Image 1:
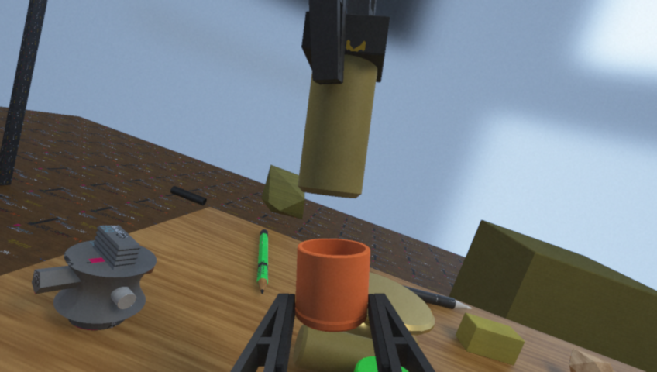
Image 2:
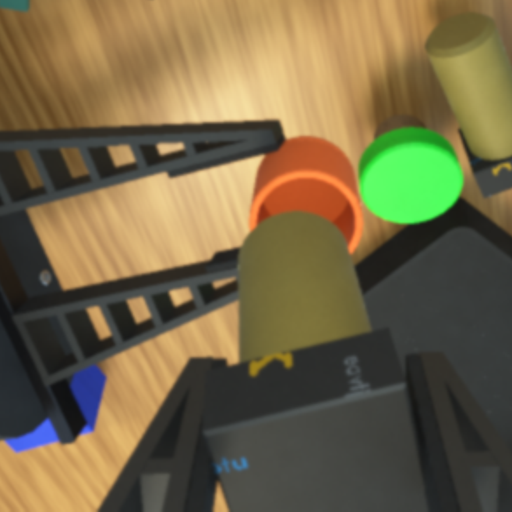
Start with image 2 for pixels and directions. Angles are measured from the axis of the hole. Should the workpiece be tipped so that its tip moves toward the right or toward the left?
Its tip should move toward the right.
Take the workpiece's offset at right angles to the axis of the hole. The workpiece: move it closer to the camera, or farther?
Farther
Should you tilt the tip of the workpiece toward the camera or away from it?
away
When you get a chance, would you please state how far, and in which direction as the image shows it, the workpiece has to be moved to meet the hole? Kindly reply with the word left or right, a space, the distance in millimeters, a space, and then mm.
right 2.9 mm
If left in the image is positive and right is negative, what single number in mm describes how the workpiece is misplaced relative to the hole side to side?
+2.9 mm
